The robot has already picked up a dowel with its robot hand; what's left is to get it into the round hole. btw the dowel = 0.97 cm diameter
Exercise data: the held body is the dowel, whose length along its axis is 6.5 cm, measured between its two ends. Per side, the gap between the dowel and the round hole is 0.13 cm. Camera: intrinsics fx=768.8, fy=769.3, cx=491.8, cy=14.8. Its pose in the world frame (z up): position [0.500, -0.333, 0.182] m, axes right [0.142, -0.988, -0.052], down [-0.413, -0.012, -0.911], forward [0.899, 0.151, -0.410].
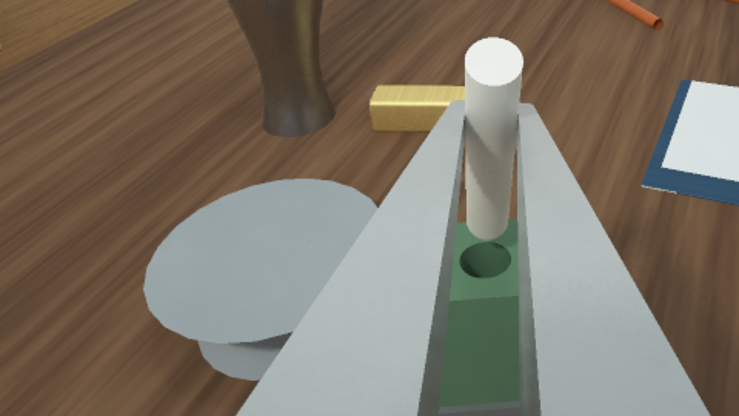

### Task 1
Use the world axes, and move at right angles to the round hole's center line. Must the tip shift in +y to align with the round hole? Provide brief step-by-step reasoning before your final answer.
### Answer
Move right ≈ -1.1 mm, along [0.20, -0.98, 0.00]
Move away from the camera ≈ -0.8 mm, along [0.98, 0.20, 0.00]
y: -1.1 × -0.98 + -0.8 × 0.2 = 0.9 mm
So: Yes
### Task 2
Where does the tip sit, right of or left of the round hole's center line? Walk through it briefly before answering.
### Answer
Tip at (487, 219), round hole at (485, 259)
Gap along the axis ≈ 11.1 mm
Pushed straight in, it lands at (489, 256)
Its miss has a component of 4.7 px right
Scale that way ≈ 4.2 px/mm
Offset = 4.7 / 4.2 = 1.1 mm
So: Right
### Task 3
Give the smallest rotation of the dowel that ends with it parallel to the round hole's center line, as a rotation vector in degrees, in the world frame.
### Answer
[-8, 27, 0]
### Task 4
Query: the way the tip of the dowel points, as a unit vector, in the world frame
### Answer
[0.45, 0.13, -0.88]
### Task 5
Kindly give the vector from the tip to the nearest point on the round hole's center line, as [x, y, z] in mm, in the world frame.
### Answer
[-1.0, 0.9, 0.0]
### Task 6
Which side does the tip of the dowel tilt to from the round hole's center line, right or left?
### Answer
Left
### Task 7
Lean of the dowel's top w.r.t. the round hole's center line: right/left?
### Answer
Right
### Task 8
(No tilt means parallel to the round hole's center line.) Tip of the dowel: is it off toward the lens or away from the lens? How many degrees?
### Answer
Away from the lens, 28°
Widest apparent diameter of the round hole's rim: 52 px
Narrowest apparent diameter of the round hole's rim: 36 px
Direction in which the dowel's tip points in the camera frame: [-0.02, 0.62, 0.79]
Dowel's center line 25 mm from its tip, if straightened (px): (481, 128)
